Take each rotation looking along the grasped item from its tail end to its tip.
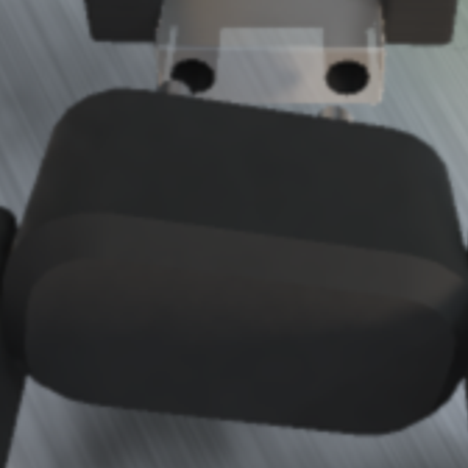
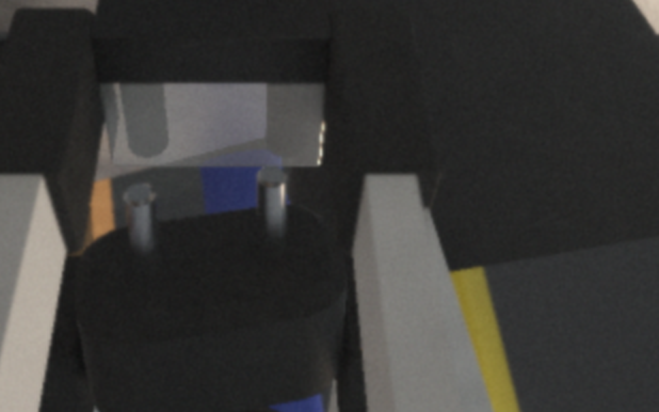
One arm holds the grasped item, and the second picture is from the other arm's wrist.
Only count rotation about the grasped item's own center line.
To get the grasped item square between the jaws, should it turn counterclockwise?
Yes
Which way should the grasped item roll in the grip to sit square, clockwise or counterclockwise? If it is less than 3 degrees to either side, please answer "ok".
Counterclockwise
